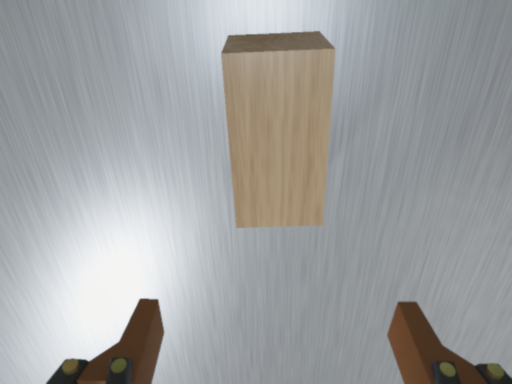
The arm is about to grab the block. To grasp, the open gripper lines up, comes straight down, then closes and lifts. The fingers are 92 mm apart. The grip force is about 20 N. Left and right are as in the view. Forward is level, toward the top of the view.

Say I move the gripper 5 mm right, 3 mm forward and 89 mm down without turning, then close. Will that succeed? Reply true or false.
false
